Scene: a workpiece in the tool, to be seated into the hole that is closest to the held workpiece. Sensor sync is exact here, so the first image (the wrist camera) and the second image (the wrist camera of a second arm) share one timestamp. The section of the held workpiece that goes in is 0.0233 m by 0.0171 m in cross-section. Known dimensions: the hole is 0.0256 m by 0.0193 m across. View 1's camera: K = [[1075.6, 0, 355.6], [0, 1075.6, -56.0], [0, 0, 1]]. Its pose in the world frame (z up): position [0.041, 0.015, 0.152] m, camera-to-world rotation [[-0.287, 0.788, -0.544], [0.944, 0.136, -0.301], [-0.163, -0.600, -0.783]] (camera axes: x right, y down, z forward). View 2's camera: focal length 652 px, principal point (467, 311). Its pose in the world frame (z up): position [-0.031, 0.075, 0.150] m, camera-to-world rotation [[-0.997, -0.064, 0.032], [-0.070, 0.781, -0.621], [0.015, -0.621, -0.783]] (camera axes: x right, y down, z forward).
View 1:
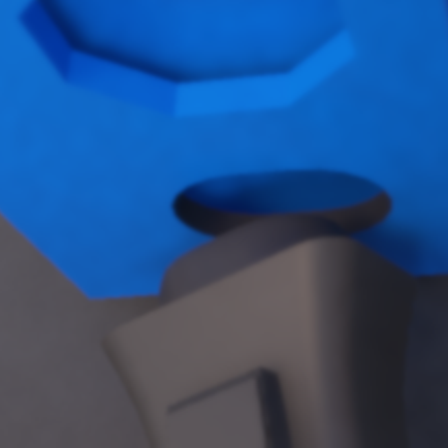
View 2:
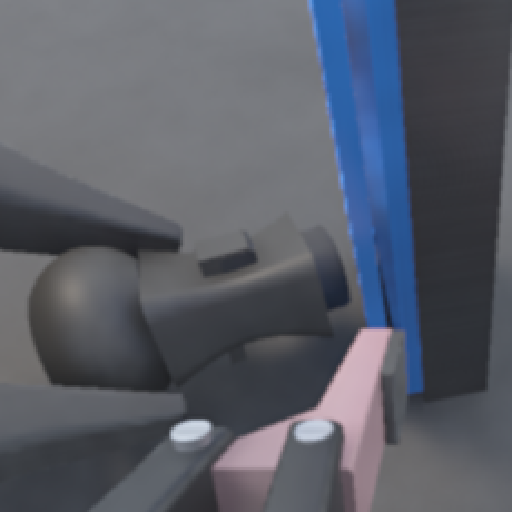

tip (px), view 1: (255, 259)
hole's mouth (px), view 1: (282, 208)
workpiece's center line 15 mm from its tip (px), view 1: (274, 390)
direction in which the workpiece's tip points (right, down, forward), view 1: [-0.20, -0.74, 0.64]
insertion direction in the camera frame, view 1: [-0.01, -0.79, 0.61]
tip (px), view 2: (336, 264)
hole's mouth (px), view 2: (356, 263)
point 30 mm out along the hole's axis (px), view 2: (222, 285)
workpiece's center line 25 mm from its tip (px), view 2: (229, 295)
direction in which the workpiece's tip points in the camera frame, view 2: [0.91, -0.30, 0.30]
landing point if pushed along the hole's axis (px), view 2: (355, 261)
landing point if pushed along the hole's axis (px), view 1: (256, 221)
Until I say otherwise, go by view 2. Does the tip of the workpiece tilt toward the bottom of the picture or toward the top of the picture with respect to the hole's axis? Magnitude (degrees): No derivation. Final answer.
7 degrees up
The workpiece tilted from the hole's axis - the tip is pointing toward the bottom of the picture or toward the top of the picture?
up
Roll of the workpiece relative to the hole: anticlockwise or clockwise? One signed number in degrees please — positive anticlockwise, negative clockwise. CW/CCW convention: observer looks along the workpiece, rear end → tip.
20
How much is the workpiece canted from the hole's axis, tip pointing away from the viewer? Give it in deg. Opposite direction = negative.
9
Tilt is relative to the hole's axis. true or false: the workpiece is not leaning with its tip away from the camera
false
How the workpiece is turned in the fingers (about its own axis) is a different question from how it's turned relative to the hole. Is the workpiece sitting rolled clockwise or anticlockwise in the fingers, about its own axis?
anticlockwise
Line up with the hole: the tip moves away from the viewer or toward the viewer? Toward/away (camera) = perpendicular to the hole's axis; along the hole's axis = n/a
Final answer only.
toward
